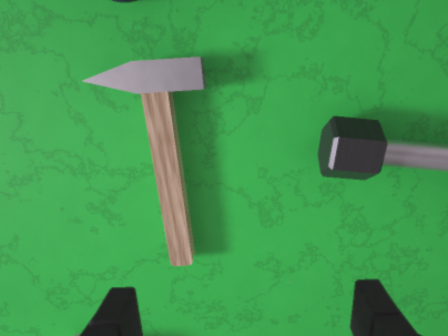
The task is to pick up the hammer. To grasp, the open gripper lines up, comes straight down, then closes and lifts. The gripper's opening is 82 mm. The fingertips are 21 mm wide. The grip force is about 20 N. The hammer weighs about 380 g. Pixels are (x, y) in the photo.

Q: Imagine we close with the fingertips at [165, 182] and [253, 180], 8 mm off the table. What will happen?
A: A finger hits the hammer on the way in.
